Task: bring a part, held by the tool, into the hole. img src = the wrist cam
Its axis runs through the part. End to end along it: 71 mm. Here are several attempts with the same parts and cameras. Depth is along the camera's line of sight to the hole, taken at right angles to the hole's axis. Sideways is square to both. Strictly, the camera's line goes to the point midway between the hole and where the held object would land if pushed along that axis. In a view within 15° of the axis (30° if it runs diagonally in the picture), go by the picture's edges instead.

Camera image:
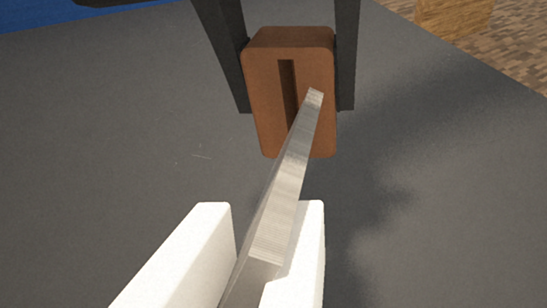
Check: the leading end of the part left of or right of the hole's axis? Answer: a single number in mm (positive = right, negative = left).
4.1

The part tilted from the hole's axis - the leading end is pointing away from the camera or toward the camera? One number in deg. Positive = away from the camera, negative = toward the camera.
5.5

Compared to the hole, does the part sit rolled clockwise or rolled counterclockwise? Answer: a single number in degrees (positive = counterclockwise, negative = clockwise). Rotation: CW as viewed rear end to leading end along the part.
-26.0
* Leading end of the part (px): (295, 135)
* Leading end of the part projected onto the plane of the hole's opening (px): (298, 120)
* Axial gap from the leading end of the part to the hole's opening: 10.7 mm

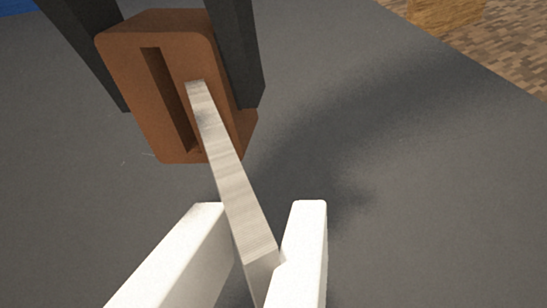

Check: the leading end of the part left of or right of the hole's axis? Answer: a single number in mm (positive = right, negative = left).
14.9

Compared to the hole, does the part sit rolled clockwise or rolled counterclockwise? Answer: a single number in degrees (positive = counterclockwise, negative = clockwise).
-3.1
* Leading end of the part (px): (209, 133)
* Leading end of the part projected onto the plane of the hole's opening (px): (211, 130)
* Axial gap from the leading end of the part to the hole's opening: 2.1 mm

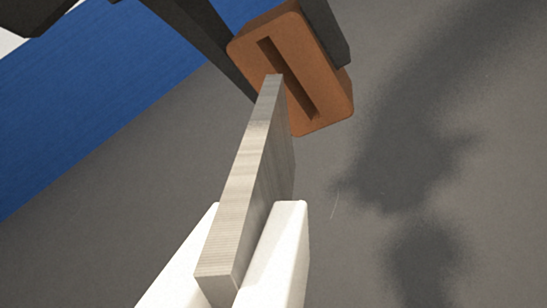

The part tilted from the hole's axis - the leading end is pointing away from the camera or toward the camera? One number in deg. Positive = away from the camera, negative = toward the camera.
2.3

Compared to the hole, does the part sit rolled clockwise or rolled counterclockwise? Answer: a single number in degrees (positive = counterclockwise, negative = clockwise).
-25.6
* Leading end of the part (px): (282, 125)
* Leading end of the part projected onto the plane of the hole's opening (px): (290, 96)
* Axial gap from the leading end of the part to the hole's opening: 22.0 mm

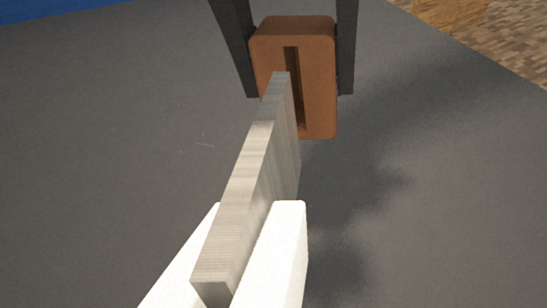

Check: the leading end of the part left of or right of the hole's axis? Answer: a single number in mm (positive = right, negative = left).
0.0

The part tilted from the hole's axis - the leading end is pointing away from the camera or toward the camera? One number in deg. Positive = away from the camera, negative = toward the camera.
0.0

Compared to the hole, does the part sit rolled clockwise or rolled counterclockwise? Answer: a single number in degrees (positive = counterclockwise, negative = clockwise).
0.0
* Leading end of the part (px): (289, 122)
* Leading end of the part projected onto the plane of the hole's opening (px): (296, 92)
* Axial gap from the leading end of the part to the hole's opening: 23.1 mm

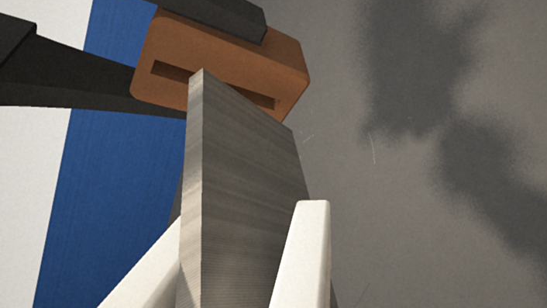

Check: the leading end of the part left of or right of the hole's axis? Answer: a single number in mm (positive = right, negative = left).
9.2

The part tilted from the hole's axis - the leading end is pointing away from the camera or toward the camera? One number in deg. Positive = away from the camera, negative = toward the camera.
-1.1

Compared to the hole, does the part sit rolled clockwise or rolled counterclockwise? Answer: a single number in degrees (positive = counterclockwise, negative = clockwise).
-23.6
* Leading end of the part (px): (248, 108)
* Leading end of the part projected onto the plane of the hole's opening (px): (248, 91)
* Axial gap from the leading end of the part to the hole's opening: 9.8 mm

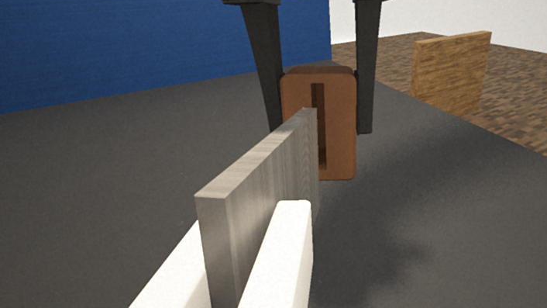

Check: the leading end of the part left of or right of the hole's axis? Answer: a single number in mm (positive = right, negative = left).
-0.5

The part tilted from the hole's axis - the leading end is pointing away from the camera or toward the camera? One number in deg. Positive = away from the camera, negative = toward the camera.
1.5

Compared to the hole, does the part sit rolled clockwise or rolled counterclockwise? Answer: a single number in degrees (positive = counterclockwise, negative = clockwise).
0.0
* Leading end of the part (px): (311, 159)
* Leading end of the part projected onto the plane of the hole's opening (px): (315, 139)
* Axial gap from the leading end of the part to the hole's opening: 22.8 mm

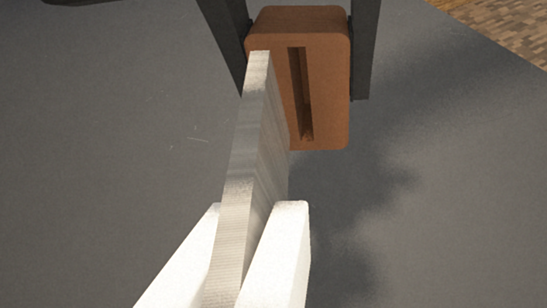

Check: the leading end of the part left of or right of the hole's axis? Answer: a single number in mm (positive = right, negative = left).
-10.8

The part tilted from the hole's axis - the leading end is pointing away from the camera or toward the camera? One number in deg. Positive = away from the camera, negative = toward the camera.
-9.7

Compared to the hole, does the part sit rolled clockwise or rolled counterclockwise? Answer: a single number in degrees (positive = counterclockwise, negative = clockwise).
0.3
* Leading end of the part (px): (273, 99)
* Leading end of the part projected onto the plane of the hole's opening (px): (275, 92)
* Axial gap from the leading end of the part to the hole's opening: 4.6 mm

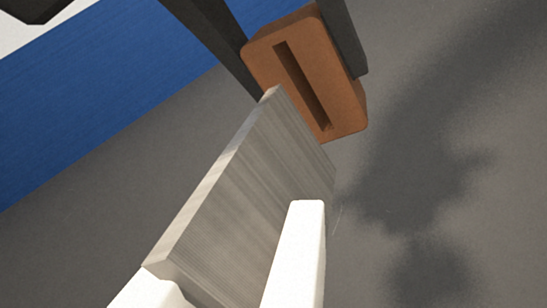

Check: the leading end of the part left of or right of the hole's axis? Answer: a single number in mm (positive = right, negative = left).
3.7

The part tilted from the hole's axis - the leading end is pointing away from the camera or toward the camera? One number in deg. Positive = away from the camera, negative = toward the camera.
2.6

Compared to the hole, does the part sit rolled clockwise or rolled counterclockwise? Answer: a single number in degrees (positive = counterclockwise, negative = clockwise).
3.3
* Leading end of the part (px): (304, 132)
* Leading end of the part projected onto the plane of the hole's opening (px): (309, 113)
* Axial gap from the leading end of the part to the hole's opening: 14.3 mm
